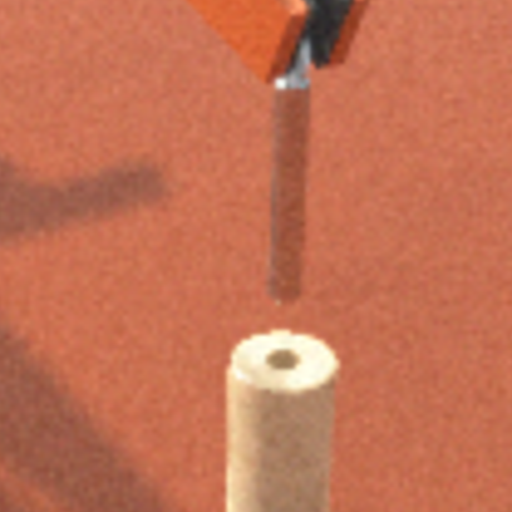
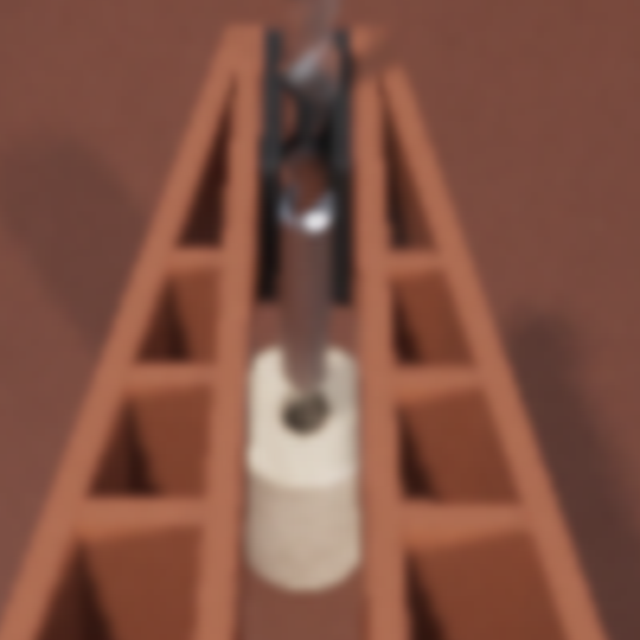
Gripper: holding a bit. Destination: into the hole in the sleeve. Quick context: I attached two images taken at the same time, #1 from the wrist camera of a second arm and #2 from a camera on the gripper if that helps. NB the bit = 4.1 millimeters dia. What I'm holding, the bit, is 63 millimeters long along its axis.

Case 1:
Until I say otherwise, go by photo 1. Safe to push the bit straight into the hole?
Yes. It's lined up and straight, so slide it straight in.
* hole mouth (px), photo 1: [283, 359]
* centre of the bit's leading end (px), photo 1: [284, 296]
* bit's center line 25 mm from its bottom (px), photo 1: [291, 106]
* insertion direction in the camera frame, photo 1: [-0.03, 0.85, 0.53]
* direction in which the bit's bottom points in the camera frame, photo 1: [-0.03, 0.85, 0.53]
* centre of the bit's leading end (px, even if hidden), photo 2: [304, 370]
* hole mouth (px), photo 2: [304, 411]
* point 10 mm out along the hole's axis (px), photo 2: [304, 361]
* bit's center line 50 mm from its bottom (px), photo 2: [308, 25]
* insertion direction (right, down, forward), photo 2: [0.01, 0.60, 0.80]
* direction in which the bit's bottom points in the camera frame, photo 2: [0.00, 0.60, 0.80]
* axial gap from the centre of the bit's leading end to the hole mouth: 9 mm
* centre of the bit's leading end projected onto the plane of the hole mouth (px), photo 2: [304, 414]
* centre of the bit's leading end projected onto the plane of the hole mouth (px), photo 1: [282, 358]
